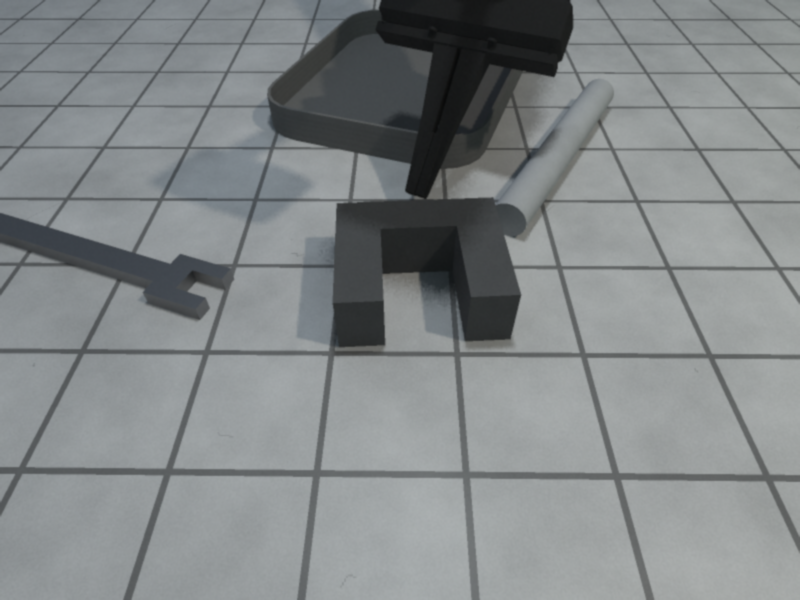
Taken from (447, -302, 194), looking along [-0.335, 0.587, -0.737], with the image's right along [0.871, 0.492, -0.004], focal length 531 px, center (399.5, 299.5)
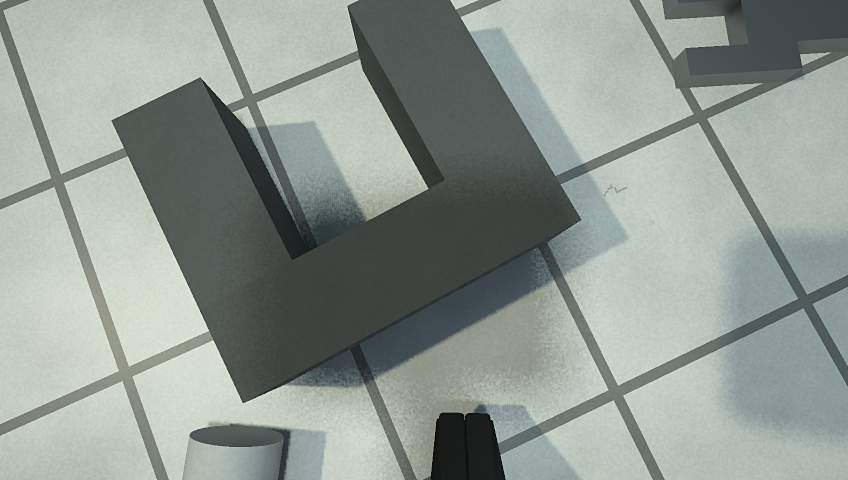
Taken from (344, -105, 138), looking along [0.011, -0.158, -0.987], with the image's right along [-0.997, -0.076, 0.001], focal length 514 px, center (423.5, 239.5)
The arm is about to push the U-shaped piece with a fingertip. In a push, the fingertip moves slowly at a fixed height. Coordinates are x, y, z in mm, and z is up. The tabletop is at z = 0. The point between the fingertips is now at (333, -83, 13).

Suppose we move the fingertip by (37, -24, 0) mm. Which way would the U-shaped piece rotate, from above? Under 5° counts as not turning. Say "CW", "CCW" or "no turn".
CW

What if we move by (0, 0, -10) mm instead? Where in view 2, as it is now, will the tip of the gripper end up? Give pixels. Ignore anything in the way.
(460, 414)

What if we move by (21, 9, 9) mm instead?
(368, 465)

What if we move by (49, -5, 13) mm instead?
(238, 388)
